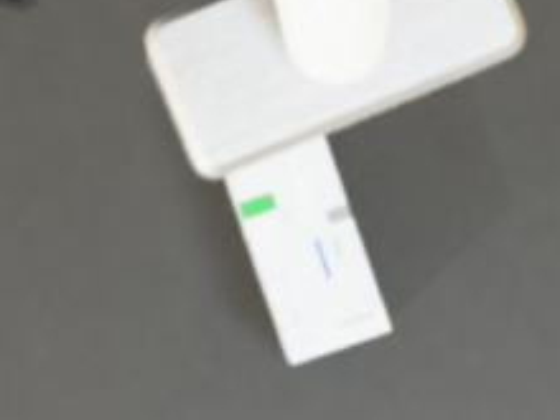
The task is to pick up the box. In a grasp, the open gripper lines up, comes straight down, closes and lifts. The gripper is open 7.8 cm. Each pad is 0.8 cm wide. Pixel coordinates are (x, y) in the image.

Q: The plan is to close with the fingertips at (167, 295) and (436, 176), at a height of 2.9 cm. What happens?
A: It's held firmly, and lifts cleanly.
